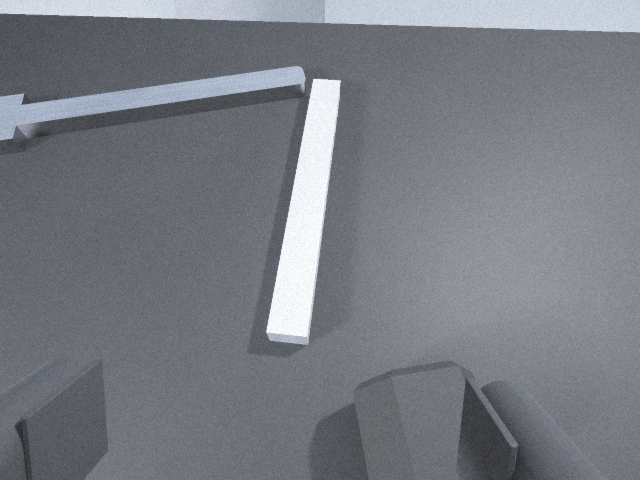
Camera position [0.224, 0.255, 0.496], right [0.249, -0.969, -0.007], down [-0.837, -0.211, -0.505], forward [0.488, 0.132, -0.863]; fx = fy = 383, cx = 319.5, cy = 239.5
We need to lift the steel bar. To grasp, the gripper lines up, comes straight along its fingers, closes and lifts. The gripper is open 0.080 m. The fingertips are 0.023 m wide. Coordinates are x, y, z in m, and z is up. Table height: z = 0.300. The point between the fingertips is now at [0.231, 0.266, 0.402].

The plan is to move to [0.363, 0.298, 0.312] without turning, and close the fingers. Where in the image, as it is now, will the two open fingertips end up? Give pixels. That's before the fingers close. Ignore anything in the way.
[244, 183] and [376, 187]

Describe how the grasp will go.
It's held firmly, and lifts cleanly.

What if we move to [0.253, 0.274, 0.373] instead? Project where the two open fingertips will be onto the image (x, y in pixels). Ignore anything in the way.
[164, 339] and [413, 352]

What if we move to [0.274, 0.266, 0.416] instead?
[169, 217] and [490, 229]
